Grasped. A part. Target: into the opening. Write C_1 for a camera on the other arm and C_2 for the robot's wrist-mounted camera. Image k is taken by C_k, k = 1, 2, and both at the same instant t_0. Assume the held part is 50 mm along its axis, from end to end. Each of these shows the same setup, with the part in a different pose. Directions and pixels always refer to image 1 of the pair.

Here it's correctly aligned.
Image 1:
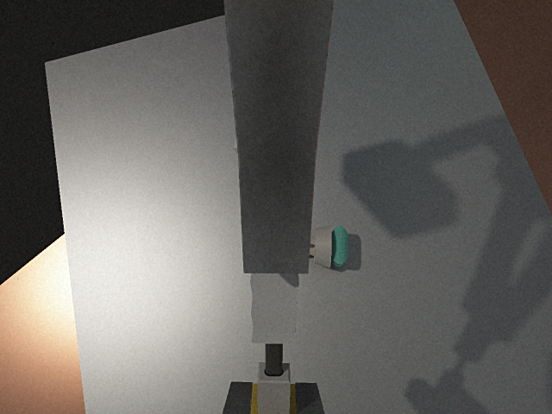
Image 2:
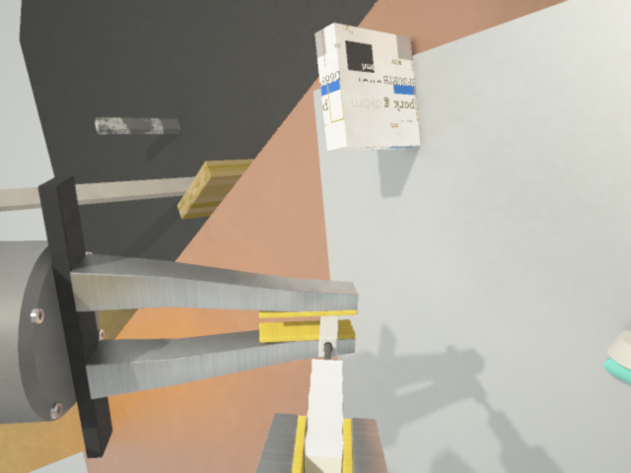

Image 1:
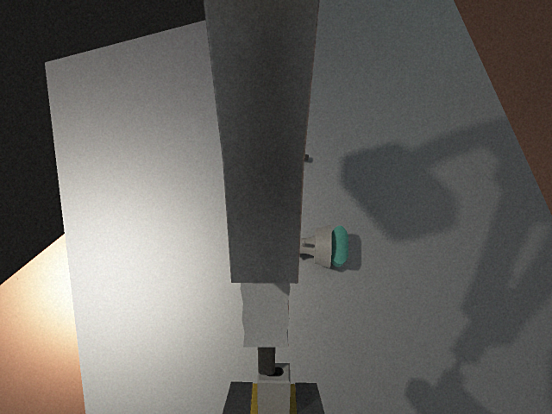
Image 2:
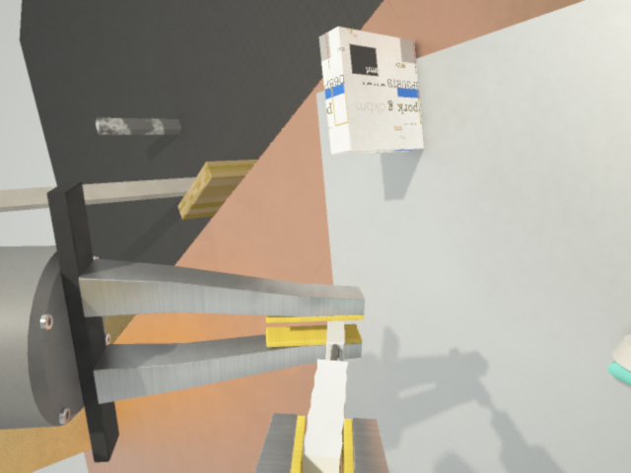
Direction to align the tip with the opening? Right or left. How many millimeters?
right, 1.7 mm
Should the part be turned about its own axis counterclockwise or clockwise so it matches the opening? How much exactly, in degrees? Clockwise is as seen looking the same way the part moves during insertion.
0 degrees
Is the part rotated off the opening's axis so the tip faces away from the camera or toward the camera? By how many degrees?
away, 3 degrees
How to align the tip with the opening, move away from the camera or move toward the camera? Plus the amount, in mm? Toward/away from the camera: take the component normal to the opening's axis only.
away, 0.1 mm
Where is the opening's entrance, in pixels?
[273, 371]
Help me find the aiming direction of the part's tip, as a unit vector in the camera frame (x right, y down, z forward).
[0.00, 0.86, 0.51]
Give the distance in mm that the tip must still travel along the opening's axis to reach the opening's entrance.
0.2 mm

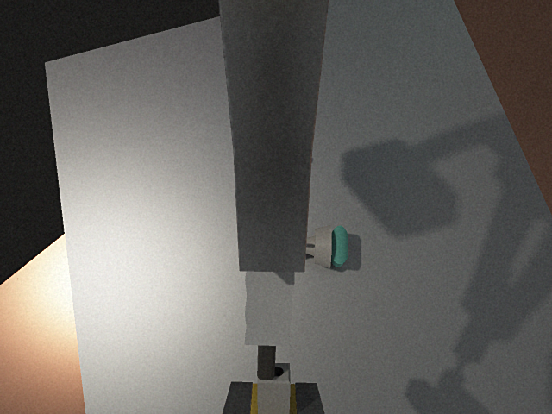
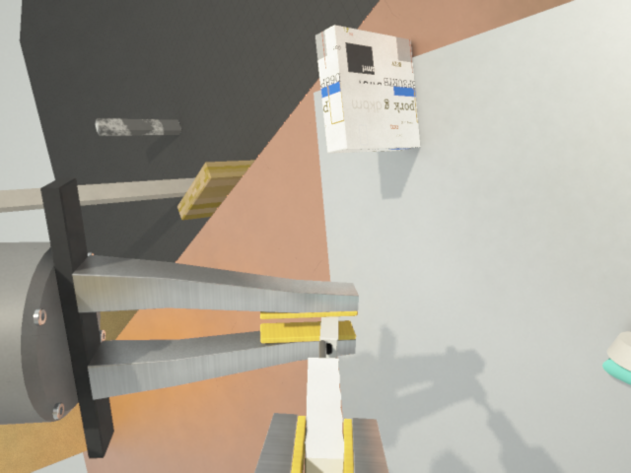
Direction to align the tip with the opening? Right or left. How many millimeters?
right, 1.9 mm
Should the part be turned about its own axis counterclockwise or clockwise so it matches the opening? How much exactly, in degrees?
0 degrees
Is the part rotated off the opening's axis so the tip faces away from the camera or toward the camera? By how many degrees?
toward, 2 degrees
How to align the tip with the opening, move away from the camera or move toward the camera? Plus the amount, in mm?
away, 2.0 mm
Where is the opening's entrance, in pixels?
[273, 371]
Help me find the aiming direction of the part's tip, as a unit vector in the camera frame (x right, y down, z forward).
[-0.03, 0.91, 0.42]
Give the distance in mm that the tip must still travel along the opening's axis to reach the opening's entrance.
0.9 mm

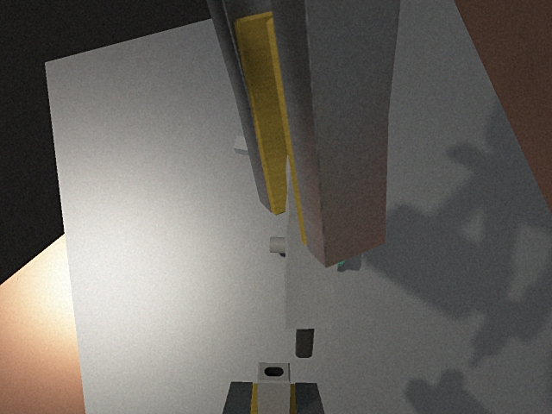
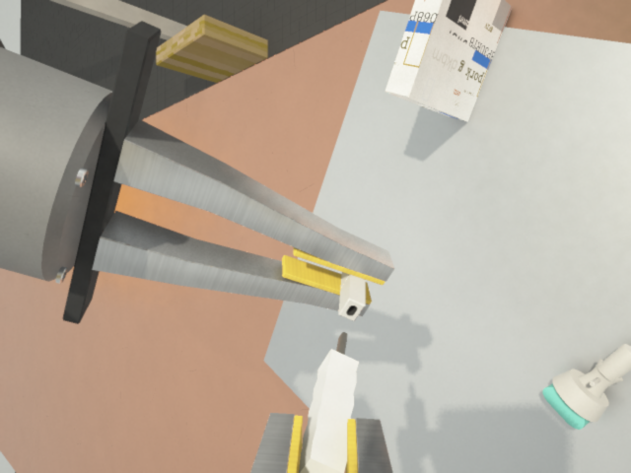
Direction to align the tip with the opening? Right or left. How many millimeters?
left, 7.0 mm
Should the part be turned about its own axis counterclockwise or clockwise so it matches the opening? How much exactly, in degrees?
clockwise, 1 degree
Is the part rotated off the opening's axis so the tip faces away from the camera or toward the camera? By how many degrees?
away, 5 degrees
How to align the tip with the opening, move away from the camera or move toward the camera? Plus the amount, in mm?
toward, 1.0 mm
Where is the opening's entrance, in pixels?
[273, 371]
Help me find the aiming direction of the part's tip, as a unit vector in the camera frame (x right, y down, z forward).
[0.01, 0.85, 0.53]
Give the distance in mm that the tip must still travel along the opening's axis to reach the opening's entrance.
5.3 mm

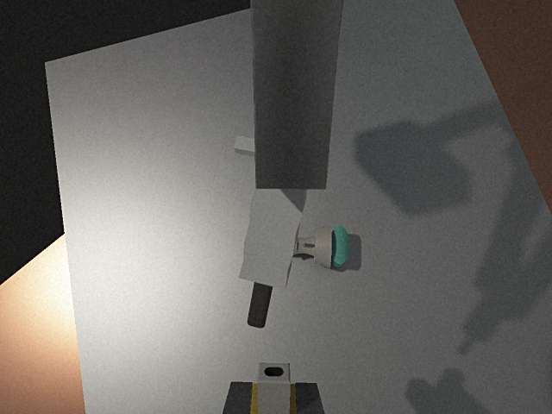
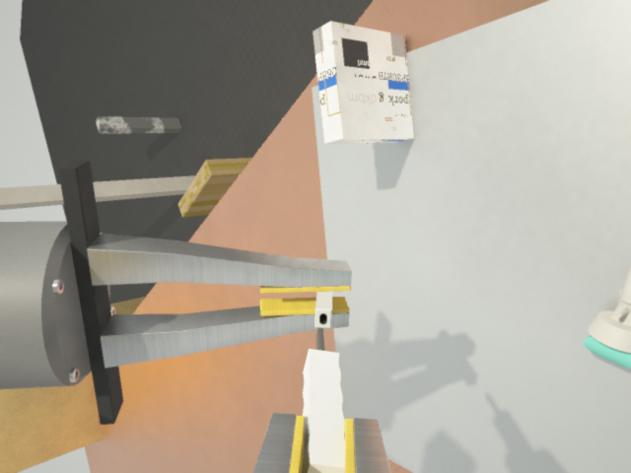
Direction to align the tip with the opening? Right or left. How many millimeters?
right, 4.1 mm
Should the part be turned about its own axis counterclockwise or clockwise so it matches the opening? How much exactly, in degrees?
counterclockwise, 10 degrees
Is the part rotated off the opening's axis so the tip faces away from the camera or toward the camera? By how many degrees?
toward, 3 degrees
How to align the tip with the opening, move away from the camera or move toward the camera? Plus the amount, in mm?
away, 0.6 mm
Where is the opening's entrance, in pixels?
[273, 371]
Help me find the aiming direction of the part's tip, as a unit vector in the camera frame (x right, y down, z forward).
[-0.17, 0.90, 0.40]
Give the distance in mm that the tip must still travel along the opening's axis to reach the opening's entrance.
15.8 mm
